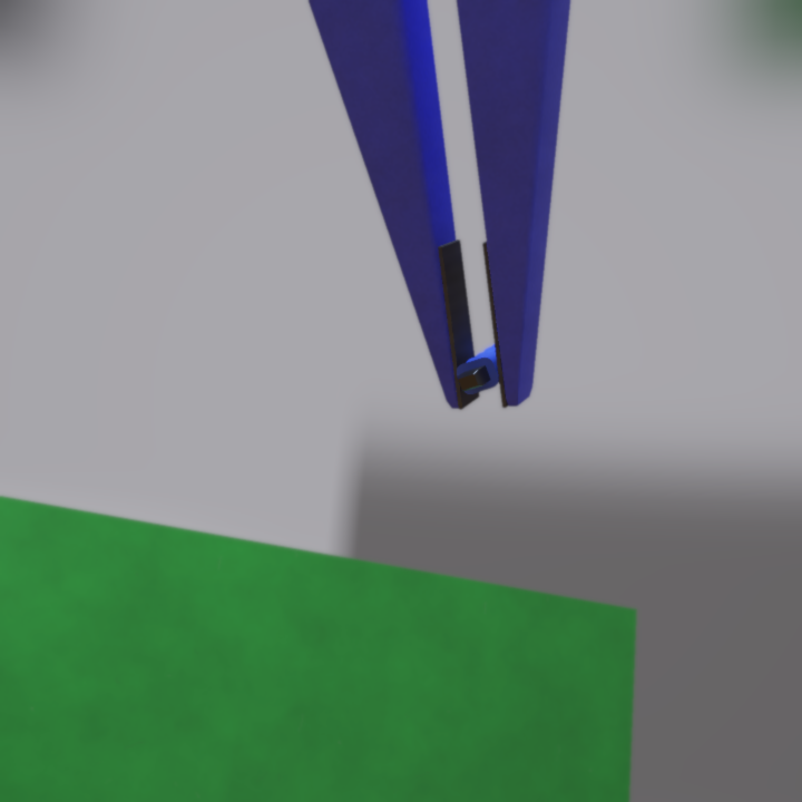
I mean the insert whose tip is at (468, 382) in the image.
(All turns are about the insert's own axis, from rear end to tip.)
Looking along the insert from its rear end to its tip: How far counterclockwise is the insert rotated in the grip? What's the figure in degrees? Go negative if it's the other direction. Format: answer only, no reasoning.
-14

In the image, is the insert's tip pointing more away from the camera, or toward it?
Toward
